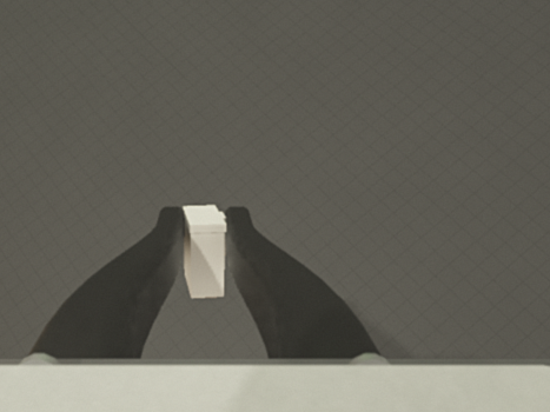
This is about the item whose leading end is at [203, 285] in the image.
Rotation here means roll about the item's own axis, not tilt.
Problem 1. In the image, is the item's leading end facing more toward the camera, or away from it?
away
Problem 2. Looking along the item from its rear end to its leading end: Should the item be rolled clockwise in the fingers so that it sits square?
yes
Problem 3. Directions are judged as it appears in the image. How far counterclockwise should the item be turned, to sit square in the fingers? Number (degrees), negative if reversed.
-7
